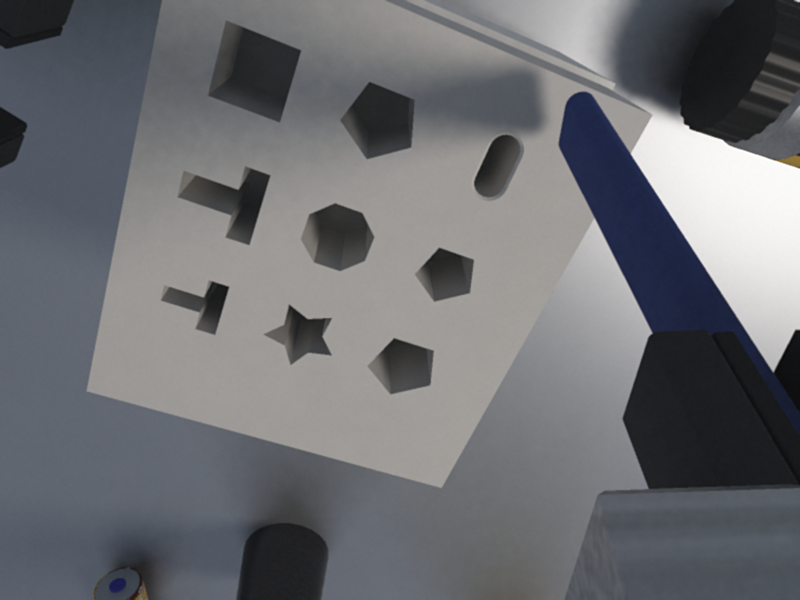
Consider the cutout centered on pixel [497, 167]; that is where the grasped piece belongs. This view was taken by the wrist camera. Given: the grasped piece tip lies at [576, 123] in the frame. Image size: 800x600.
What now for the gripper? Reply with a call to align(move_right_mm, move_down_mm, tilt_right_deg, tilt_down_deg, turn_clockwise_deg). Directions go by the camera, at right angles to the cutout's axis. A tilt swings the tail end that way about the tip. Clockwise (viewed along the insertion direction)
align(-12.0, 10.7, -3, -15, 23)

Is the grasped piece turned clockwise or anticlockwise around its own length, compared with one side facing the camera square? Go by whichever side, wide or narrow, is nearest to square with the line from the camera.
Clockwise
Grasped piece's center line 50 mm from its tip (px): [689, 322]
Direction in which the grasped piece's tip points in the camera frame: [-0.08, -0.69, 0.72]

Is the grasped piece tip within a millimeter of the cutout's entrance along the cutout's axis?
No
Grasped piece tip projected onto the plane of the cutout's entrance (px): [563, 112]
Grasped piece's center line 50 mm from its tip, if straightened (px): [696, 230]
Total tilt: 15°
